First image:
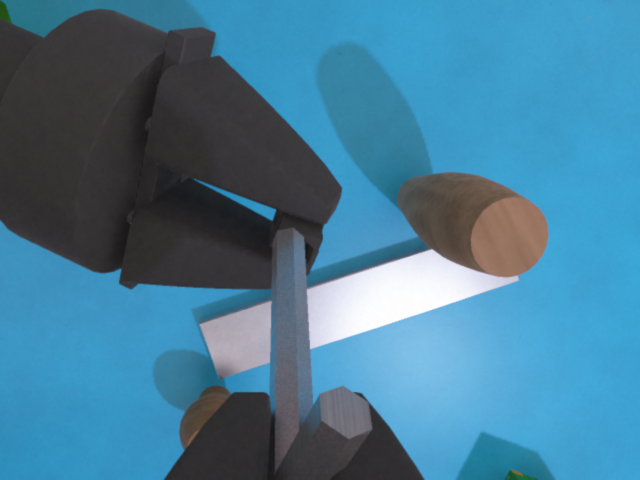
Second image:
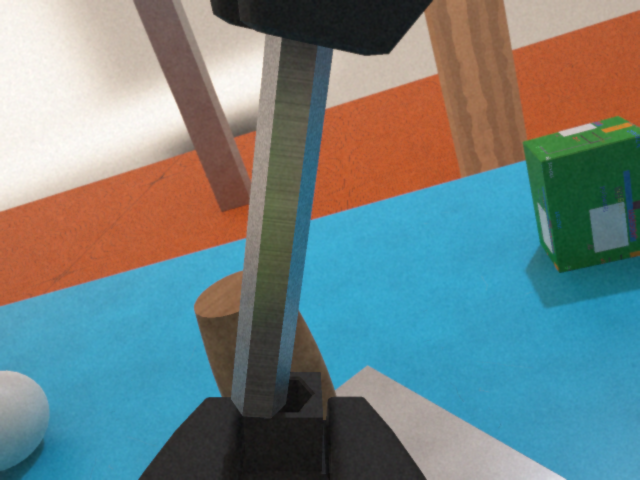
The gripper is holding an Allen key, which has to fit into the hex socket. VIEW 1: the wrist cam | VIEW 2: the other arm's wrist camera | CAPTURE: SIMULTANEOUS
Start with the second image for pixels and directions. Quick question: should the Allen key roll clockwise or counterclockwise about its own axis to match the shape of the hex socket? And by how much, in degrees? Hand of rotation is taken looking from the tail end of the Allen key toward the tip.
0 degrees
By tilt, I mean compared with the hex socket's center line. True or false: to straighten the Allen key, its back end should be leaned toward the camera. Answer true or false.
true
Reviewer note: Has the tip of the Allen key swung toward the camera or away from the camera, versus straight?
The tip has swung 4° toward the camera.
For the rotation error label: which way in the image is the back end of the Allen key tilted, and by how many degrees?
Right, 7°
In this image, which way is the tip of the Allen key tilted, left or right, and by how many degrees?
Left, 7 degrees
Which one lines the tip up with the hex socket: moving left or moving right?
Right
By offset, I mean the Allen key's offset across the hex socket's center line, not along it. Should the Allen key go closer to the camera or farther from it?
Farther
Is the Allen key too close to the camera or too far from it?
Too close
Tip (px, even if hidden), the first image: (288, 238)
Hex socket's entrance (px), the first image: (296, 252)
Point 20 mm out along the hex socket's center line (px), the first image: (295, 290)
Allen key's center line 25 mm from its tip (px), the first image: (289, 296)
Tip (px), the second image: (258, 404)
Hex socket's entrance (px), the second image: (284, 393)
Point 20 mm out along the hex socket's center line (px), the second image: (283, 299)
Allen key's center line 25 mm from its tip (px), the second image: (273, 274)
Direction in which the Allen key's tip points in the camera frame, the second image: [-0.13, 0.94, 0.32]
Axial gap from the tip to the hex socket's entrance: 0.0012 m
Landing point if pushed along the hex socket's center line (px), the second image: (258, 409)
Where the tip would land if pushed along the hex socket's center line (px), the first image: (288, 236)
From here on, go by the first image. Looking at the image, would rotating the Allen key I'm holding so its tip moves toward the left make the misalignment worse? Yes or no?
Yes
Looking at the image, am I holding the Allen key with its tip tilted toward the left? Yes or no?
Yes
